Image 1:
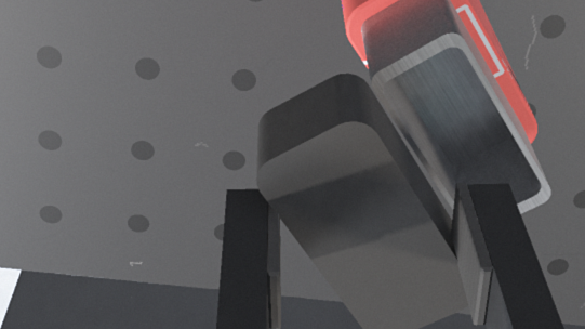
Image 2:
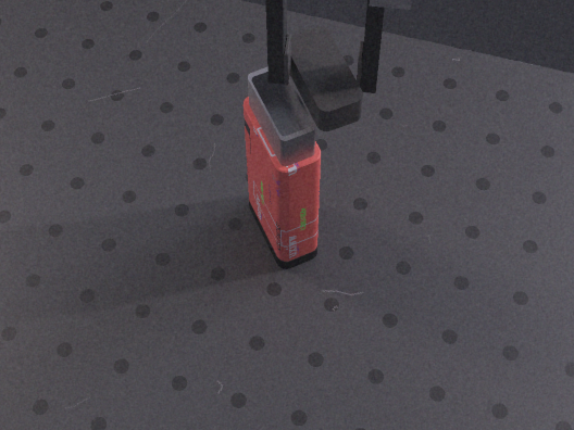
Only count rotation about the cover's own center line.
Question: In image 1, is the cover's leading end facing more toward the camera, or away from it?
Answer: Away
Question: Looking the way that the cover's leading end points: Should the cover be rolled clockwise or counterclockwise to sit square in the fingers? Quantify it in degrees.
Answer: Clockwise, 30°
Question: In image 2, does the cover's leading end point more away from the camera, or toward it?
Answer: Away
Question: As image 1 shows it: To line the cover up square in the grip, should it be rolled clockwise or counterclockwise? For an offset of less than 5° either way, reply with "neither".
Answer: Clockwise
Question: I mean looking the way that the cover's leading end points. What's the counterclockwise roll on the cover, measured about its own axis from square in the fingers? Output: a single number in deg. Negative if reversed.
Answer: 30
